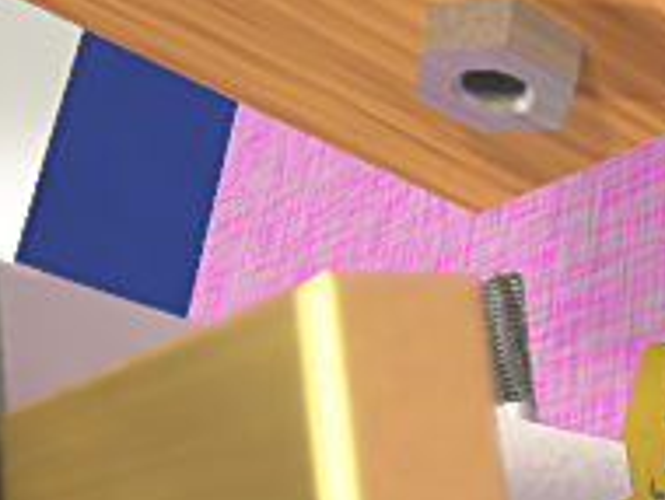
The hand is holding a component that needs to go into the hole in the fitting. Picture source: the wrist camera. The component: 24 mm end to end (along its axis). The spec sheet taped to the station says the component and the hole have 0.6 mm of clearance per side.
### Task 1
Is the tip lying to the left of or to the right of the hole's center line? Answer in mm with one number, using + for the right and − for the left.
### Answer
3.3
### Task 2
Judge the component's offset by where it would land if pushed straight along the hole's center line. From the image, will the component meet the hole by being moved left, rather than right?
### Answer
Yes
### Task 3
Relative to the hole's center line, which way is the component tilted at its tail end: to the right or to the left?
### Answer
Right
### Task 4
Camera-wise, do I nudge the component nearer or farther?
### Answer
nearer
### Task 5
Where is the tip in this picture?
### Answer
[501, 278]
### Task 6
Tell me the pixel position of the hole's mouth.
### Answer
[492, 92]
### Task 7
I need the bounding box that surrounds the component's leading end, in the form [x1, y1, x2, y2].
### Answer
[478, 270, 523, 286]
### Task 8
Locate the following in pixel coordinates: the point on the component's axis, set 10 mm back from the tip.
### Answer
[511, 387]
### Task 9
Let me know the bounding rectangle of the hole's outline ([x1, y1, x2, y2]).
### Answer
[459, 73, 526, 110]
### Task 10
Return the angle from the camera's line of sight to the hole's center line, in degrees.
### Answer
59
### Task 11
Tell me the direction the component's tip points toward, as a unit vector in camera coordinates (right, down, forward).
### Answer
[-0.12, -0.94, 0.32]
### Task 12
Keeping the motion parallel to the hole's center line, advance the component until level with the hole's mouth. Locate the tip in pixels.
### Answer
[515, 195]
